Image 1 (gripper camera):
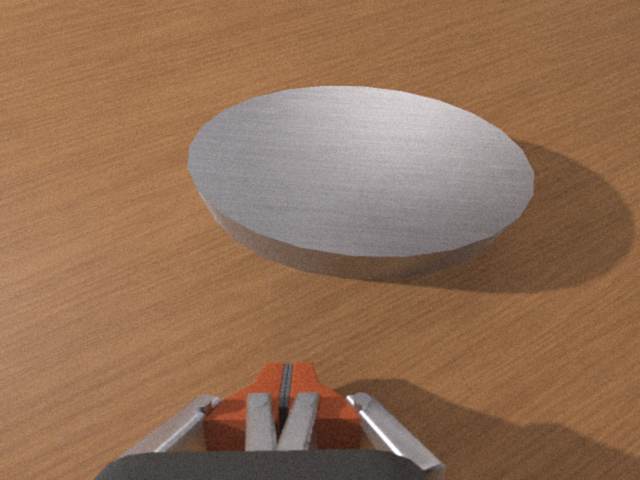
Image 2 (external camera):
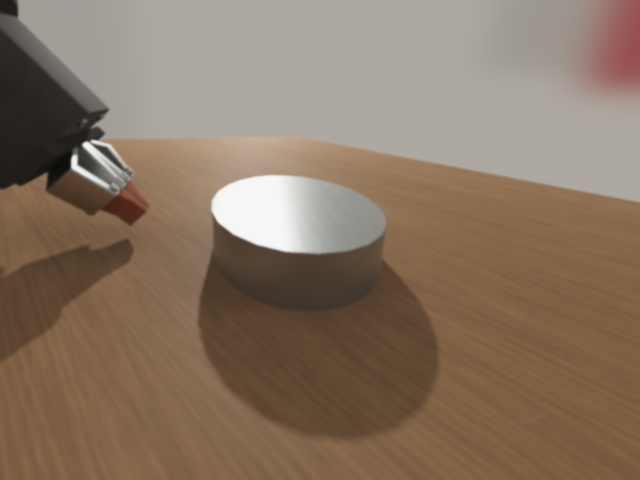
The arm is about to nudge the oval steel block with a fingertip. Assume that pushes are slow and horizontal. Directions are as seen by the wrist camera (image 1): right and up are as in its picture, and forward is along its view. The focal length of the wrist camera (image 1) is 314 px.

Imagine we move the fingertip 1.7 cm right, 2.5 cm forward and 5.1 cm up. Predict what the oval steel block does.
It slides along with almost no turn.

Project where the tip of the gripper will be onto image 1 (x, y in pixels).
[337, 227]

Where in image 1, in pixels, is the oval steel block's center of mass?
[354, 177]

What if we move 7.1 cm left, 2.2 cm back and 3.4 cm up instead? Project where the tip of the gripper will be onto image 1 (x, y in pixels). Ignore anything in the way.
[17, 284]

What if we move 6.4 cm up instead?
[289, 188]
